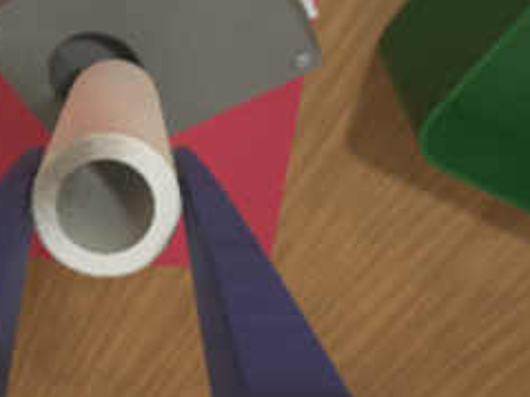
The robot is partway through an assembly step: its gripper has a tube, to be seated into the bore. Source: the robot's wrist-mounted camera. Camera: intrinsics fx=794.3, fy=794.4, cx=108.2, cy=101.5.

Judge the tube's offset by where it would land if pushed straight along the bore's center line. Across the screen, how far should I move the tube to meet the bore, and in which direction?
8 mm to the left
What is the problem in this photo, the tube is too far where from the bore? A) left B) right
B
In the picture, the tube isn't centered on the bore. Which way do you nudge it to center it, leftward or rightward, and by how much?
Leftward, 8 mm
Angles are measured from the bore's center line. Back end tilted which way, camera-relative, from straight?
Toward the camera.
